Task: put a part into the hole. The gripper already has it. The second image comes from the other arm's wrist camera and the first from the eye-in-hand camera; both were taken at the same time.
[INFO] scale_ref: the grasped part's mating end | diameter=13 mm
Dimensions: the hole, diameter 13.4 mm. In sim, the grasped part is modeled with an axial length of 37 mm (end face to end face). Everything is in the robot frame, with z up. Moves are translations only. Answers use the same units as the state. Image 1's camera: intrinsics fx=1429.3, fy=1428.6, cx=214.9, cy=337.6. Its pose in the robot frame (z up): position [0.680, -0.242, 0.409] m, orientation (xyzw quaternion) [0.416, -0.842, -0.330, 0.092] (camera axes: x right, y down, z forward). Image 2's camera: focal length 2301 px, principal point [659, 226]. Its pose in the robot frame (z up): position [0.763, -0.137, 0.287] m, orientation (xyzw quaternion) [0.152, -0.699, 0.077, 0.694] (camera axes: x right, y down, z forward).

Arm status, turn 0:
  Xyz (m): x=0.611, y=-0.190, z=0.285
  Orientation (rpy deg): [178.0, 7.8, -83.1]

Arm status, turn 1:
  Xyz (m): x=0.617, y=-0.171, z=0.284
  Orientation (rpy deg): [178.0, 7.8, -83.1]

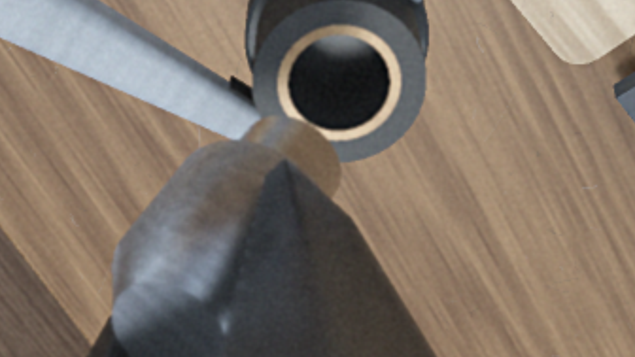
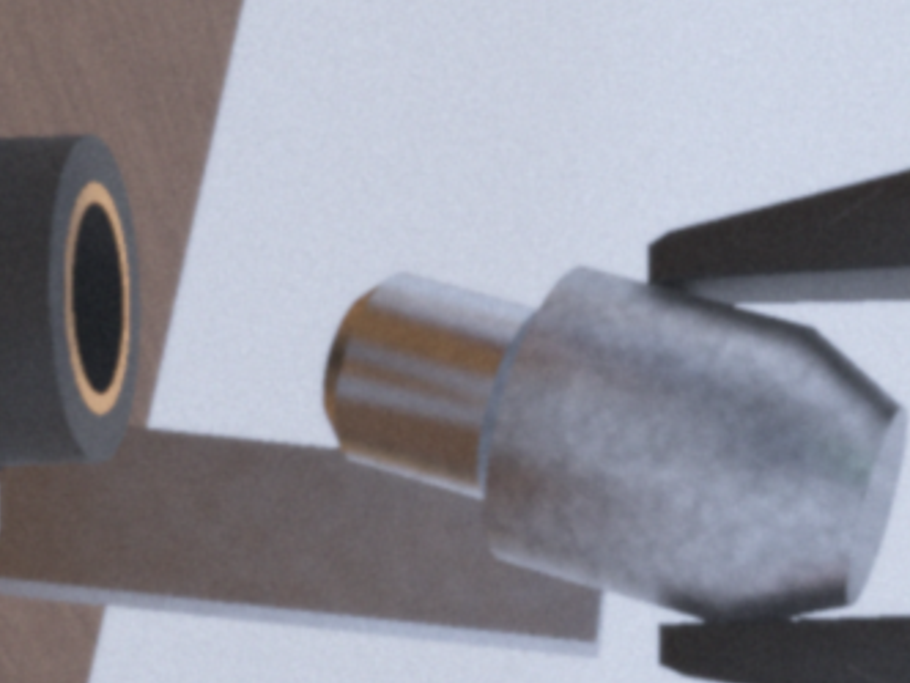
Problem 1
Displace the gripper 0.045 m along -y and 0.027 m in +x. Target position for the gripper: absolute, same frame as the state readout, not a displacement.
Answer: x=0.644, y=-0.216, z=0.284
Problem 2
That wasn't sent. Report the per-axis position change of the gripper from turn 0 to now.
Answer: x=0.006, y=0.019, z=-0.001
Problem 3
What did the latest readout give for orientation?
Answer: [178.0, 7.8, -83.1]
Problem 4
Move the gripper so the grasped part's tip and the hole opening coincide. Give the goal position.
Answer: x=0.614, y=-0.174, z=0.265
